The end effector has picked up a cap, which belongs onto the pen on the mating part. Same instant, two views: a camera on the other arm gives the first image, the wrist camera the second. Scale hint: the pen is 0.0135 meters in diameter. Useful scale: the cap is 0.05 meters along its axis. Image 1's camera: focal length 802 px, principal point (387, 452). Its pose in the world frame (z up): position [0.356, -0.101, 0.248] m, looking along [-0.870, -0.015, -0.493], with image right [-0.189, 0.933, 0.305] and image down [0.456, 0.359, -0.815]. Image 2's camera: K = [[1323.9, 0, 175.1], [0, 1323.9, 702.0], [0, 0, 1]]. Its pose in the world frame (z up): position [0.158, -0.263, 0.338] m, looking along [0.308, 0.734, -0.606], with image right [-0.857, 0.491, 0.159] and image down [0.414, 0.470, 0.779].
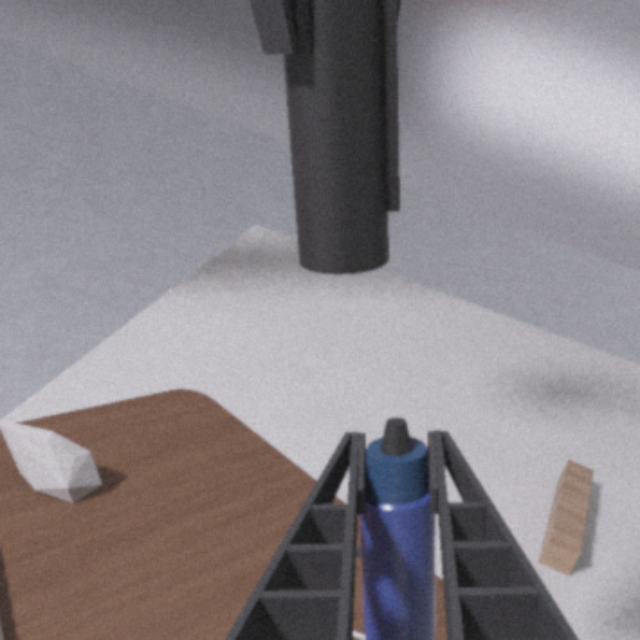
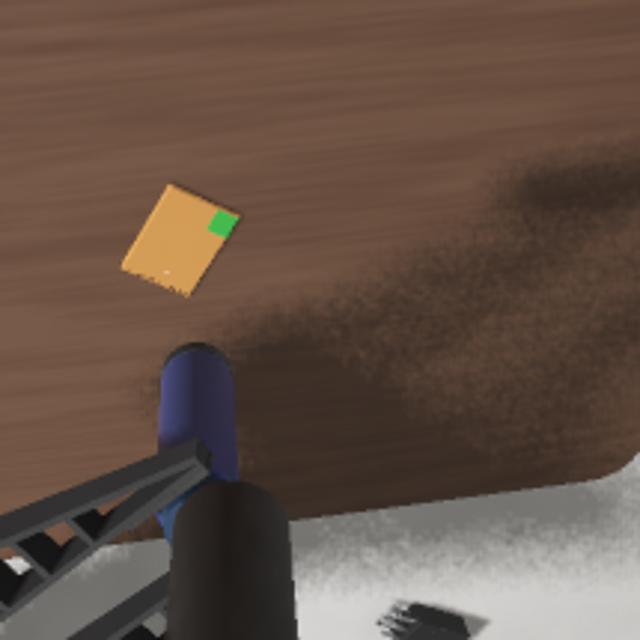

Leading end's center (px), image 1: (344, 262)
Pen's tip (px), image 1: (396, 421)
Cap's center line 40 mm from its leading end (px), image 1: (332, 33)
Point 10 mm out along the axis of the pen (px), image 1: (395, 374)
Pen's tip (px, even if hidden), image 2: (197, 544)
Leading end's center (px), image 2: (231, 532)
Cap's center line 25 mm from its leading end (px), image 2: (231, 622)
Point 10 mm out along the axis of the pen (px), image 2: (197, 573)
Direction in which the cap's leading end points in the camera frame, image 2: [0.03, -0.59, 0.81]
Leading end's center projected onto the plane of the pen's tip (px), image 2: (227, 454)
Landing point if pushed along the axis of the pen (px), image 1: (350, 391)
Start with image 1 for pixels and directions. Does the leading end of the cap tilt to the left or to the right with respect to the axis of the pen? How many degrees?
Right, 0.3°
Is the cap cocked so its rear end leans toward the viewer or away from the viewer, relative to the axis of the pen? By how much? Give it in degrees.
Toward, 1.3°
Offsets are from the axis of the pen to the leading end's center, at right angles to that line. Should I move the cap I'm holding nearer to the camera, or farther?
I should move it nearer.
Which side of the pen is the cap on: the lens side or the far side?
the far side
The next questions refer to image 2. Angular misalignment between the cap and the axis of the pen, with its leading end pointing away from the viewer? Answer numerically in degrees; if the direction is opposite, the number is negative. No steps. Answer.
-0.7
